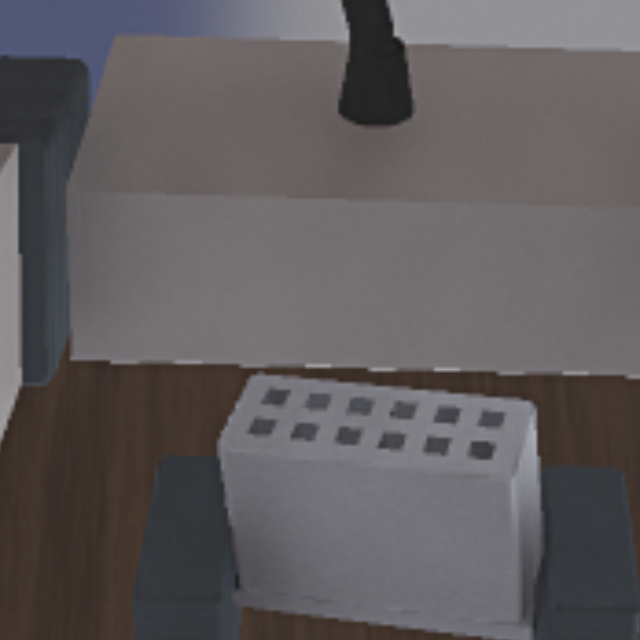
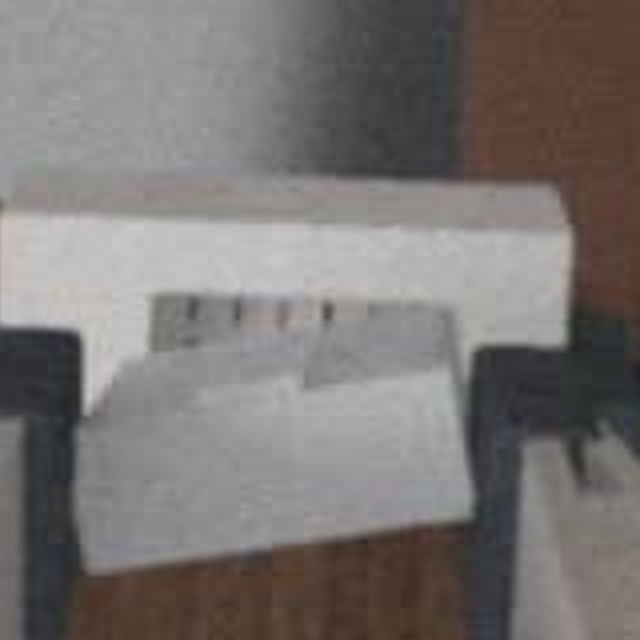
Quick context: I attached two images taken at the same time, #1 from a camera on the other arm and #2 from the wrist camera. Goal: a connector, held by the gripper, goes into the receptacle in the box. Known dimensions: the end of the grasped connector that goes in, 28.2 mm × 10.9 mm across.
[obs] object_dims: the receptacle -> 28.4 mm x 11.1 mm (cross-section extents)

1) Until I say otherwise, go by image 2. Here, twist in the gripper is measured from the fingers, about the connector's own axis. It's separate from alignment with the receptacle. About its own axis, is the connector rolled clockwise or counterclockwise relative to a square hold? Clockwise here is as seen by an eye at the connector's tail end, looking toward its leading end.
counterclockwise
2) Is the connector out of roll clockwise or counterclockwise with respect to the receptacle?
counterclockwise
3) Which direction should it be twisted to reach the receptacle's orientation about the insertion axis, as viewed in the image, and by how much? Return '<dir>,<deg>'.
clockwise,14
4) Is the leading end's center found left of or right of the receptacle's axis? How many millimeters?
left, 1 mm
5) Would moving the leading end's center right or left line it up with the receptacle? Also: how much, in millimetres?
right, 1 mm
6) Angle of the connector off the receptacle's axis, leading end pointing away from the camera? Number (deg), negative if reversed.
4
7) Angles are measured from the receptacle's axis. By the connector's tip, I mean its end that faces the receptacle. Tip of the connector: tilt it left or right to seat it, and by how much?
Left by 6°
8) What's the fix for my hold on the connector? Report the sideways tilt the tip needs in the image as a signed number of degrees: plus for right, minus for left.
-6°
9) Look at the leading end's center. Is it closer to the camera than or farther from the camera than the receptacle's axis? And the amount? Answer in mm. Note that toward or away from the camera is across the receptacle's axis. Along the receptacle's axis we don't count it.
closer, 4 mm
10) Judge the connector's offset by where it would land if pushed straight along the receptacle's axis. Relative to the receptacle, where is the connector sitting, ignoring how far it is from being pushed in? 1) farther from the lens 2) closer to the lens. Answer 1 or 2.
2
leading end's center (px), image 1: (376, 423)
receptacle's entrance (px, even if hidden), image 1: (371, 269)
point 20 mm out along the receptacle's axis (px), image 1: (366, 454)
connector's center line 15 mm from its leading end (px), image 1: (390, 544)
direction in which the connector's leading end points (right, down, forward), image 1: [-0.07, -0.89, -0.44]
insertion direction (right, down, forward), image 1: [0.04, -0.92, -0.39]
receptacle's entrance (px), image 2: (304, 354)
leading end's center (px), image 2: (295, 394)
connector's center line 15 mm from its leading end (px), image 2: (273, 453)
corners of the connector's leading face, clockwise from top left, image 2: (117, 358), (451, 303), (476, 430), (144, 482)
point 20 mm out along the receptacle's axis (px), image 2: (304, 438)
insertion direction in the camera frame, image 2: [-0.01, -0.26, 0.96]
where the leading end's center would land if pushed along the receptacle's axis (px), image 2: (296, 317)
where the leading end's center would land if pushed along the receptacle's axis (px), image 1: (381, 247)
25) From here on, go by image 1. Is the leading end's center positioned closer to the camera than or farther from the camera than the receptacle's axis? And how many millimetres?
farther, 3 mm
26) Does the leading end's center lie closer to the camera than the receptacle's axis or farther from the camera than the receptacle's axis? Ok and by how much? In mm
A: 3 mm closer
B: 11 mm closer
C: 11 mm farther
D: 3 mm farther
D
